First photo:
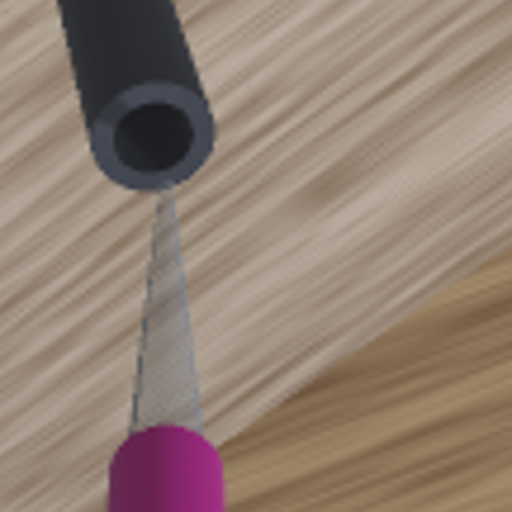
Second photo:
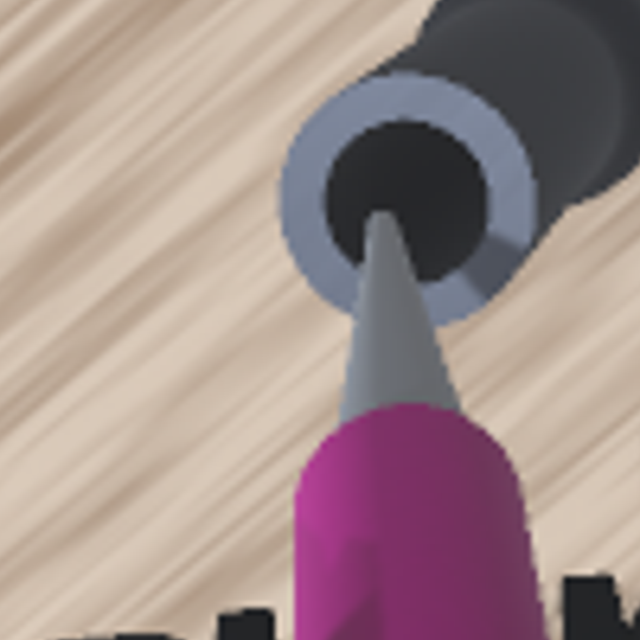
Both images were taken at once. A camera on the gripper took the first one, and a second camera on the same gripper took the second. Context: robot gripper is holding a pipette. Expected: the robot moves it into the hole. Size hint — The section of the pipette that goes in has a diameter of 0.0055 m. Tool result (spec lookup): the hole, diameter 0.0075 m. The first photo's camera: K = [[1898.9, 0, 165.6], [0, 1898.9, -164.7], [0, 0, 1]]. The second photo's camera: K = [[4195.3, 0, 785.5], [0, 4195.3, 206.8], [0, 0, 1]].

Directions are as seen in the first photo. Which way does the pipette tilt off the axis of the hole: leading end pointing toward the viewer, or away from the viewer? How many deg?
away, 8.5°

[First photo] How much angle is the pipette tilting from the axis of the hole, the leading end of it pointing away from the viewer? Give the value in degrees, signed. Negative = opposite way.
+8.5

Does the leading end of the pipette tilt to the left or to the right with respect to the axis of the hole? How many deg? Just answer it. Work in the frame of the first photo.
right, 7.4°
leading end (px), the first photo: (166, 185)
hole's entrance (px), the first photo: (153, 137)
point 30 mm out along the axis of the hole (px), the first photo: (213, 345)
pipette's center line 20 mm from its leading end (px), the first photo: (166, 305)
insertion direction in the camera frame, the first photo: [-0.16, -0.39, 0.91]
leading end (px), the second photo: (382, 222)
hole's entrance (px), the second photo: (406, 203)
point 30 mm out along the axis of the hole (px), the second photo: (292, 308)
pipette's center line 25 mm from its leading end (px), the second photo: (396, 379)
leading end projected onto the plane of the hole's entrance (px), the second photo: (407, 199)
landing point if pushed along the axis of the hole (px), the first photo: (152, 139)
